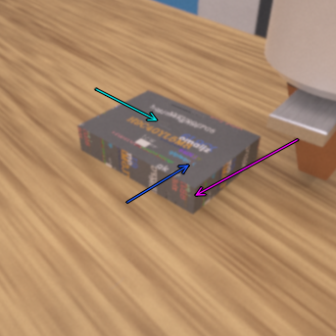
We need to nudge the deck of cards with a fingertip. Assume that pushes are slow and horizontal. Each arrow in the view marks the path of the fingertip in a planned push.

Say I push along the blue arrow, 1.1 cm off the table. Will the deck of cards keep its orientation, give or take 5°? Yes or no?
No
